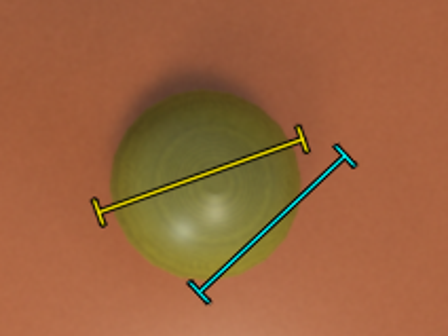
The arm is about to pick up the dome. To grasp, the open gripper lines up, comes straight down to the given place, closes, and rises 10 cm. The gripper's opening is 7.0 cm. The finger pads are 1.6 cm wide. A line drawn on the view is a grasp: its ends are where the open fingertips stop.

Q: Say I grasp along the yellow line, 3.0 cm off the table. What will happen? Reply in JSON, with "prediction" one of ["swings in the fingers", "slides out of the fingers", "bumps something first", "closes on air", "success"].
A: {"prediction": "slides out of the fingers"}
